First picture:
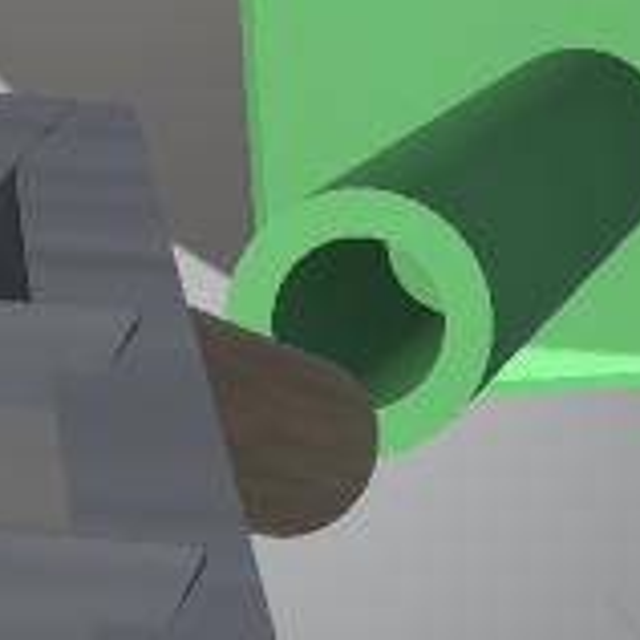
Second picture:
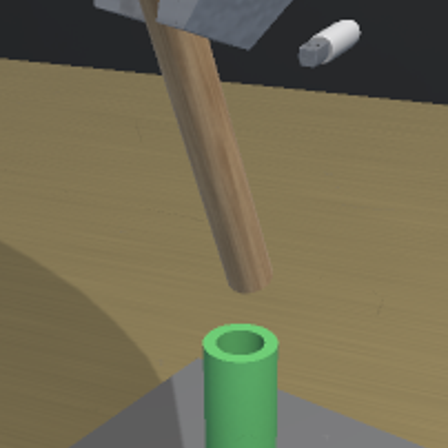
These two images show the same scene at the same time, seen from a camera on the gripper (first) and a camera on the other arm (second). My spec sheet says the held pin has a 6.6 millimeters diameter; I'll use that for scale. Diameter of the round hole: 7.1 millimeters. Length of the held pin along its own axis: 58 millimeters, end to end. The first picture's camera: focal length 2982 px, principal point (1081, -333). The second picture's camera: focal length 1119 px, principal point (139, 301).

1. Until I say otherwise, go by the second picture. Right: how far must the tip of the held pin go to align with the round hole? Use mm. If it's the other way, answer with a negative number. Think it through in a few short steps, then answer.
Tip at (250, 277), round hole at (240, 342)
Gap along the axis ≈ 9.7 mm
Pushed straight in, it lands at (250, 335)
Its miss has a component of 10.1 px right
Scale that way ≈ 6.83 px/mm
Offset = 10.1 / 6.83 = 1.5 mm
=> -1.5
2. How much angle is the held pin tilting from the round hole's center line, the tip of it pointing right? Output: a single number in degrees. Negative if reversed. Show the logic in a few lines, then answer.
Tip at (250, 277)
30 mm back along its center line: (199, 105)
If it were straight, that would be at (250, 74)
The difference has a component of 50.6 px left
At about 7.81 px/mm, that's 50.6 / 7.81 = 6.5 mm
Its tail end leans asin(6.5 / 30) = 13° that way, so its tip points right
=> 13
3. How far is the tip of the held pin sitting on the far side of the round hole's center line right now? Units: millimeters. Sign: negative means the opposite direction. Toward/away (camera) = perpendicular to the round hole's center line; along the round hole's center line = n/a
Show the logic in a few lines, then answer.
The second picture: tip at (250, 277), round hole at (240, 342)
The first picture: tip at (290, 445), round hole at (358, 323)
Let g be the gap along the axis, d the offset away from the second picture's camera, and s the offset to the right in the second picture
s ≈ 1.5 mm
In the second picture it looks 9.3 mm out along the axis: 0.86 g + 0.52 d = 9.3
In the first picture it looks 2.0 mm across the axis (down is positive): 1.0 d + 0.02 s = 2.0
Solving: g = 9.6 mm, d = 2.0 mm
=> 2.0
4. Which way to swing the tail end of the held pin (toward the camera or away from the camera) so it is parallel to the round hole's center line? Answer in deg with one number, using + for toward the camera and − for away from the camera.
-14
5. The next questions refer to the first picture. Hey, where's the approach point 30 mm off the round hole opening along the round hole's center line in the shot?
(91, 538)
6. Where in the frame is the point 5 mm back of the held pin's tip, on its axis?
(253, 435)
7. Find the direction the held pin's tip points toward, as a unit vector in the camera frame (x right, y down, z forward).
[0.01, 0.32, 0.95]
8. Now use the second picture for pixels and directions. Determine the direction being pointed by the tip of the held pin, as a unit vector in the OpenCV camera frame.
[0.28, 0.71, 0.64]
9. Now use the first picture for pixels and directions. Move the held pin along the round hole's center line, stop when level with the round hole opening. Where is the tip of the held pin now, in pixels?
(360, 383)
